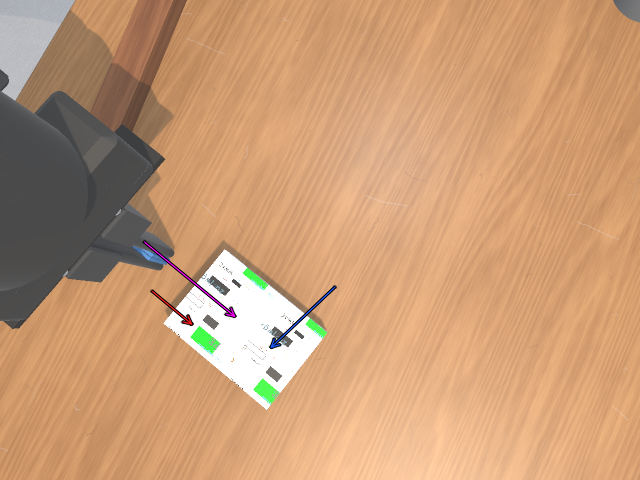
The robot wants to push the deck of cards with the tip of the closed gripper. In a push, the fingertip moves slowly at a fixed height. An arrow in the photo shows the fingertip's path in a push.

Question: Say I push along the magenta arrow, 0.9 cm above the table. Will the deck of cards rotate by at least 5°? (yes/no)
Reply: no
